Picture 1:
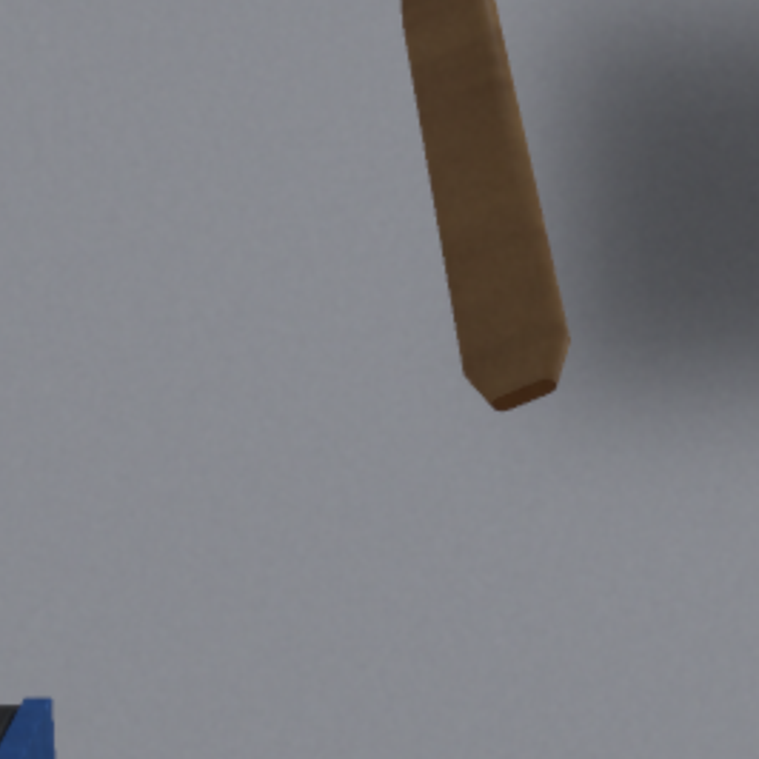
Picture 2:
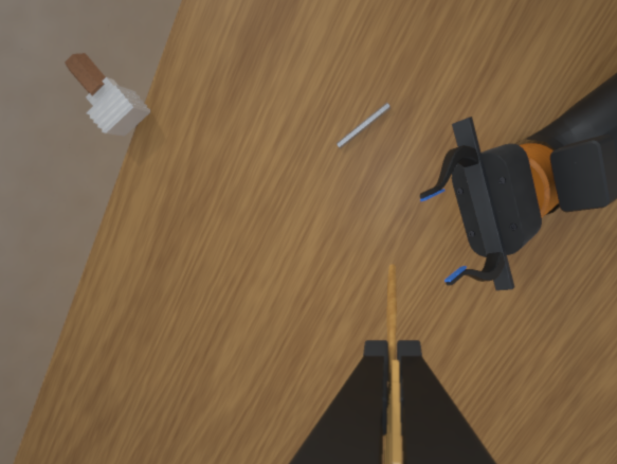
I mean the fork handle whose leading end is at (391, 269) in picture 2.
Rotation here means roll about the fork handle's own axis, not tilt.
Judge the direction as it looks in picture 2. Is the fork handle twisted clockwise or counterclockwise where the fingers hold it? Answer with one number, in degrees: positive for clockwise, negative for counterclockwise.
7

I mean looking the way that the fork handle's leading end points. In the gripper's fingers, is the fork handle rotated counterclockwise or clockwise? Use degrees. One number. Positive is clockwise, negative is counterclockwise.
7
